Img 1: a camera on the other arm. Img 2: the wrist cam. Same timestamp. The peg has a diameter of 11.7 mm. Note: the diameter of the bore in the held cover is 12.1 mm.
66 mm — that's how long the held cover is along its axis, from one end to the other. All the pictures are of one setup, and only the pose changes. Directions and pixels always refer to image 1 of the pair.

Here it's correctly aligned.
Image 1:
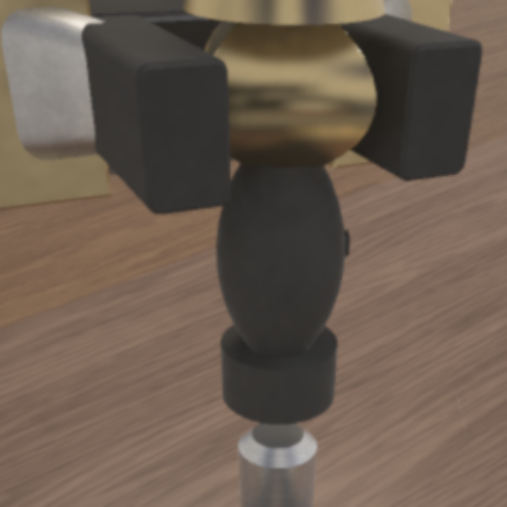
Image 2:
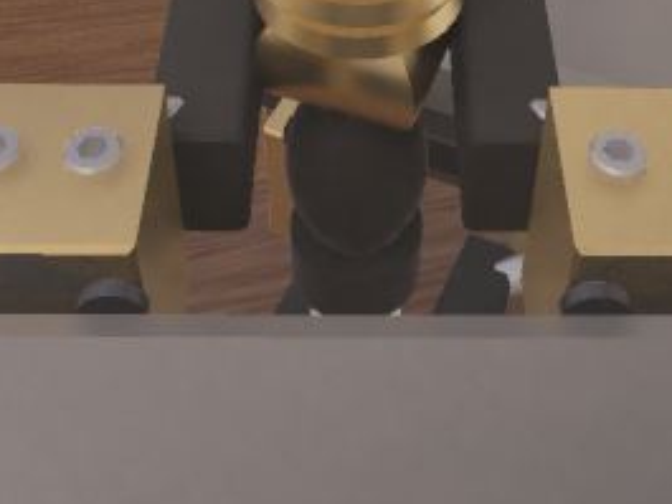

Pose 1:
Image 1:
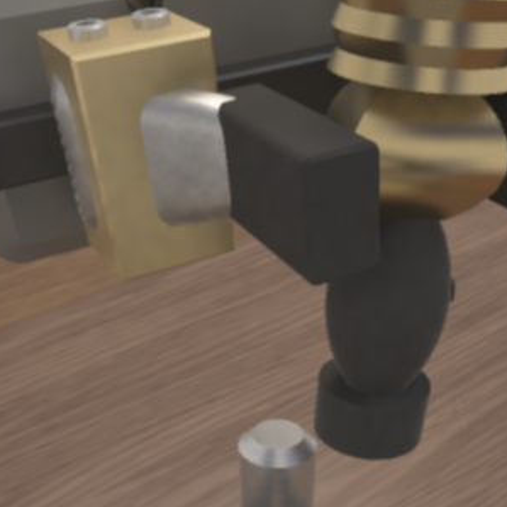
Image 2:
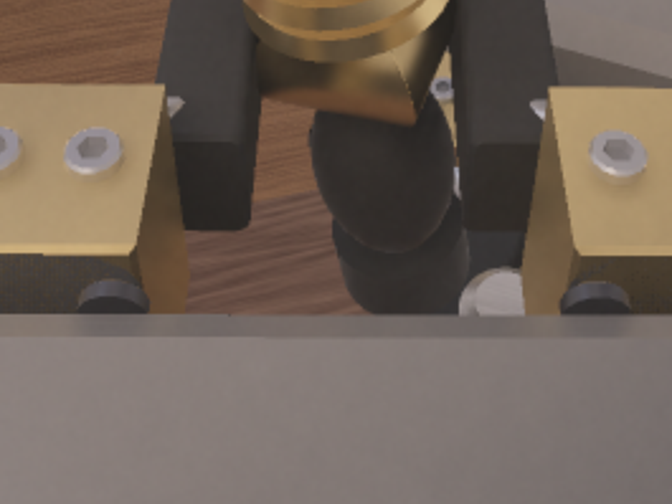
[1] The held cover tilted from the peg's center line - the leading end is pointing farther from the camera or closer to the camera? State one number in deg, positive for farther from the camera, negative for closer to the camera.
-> -1
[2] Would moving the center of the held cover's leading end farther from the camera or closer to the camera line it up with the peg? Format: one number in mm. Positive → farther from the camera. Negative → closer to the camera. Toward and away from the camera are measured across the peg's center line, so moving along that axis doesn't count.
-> -1
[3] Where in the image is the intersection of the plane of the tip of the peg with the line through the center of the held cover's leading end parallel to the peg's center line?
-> (366, 433)

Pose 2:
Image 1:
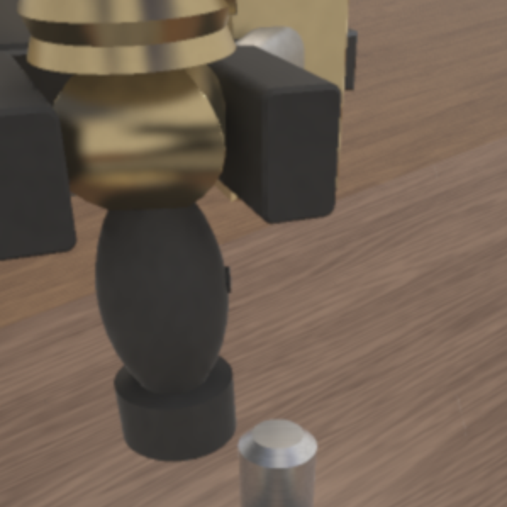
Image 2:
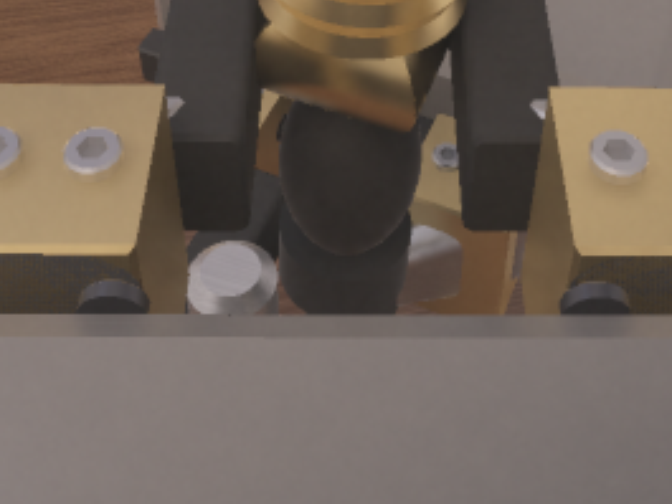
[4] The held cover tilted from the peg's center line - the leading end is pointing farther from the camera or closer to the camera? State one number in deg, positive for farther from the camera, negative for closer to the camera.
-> +1
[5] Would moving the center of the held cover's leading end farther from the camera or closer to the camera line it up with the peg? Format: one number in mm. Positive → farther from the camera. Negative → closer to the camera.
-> +3
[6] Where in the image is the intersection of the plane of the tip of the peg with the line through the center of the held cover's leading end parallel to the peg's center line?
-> (181, 448)

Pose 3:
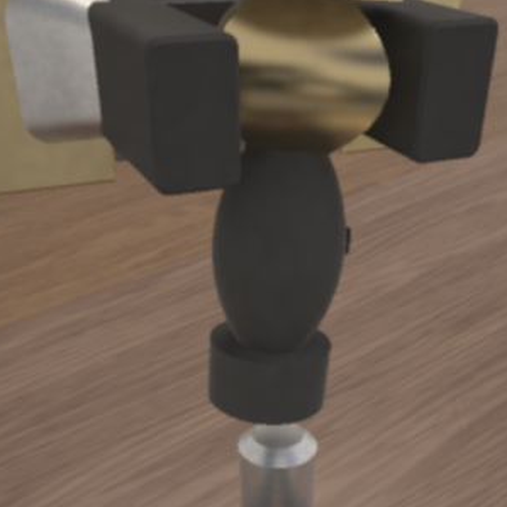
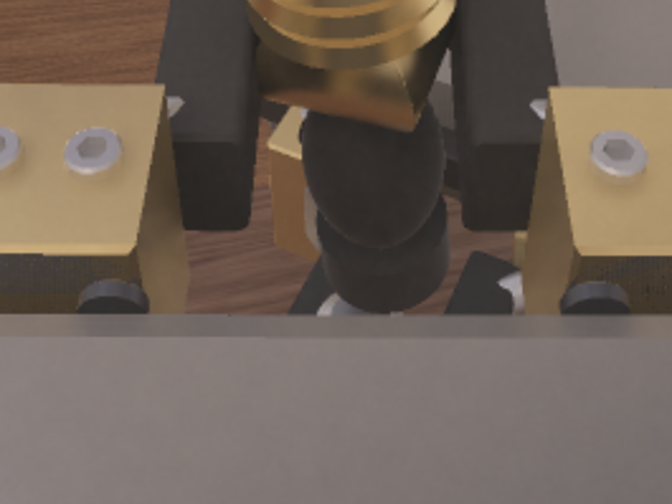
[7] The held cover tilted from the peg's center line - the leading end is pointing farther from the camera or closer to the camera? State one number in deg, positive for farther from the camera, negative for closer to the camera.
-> -4
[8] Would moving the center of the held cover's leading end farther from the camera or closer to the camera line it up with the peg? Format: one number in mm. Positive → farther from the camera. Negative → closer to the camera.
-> +4
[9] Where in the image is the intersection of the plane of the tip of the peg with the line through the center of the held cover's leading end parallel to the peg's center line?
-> (265, 449)

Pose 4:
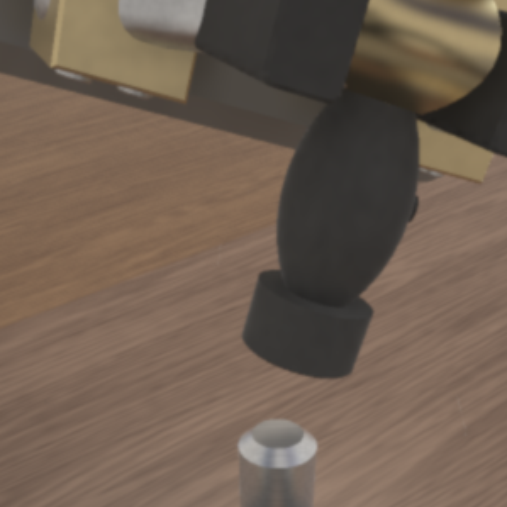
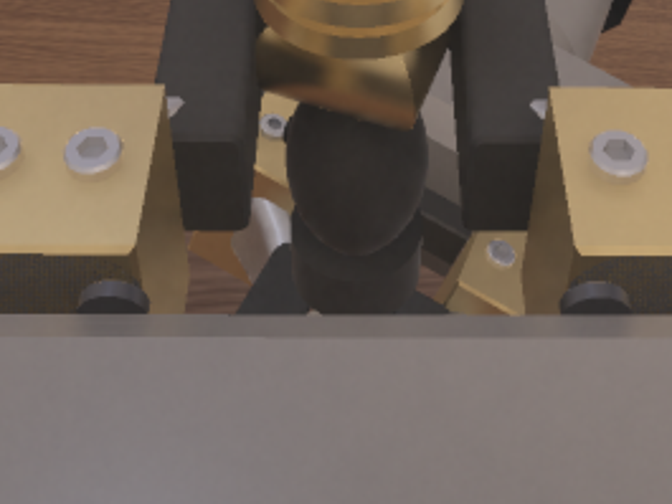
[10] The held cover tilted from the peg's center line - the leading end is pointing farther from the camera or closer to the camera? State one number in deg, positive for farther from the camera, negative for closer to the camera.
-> -8
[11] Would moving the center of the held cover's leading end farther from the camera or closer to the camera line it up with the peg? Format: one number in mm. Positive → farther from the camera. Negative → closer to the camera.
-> 0
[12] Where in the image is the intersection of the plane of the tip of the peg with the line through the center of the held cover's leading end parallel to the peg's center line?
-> (294, 435)
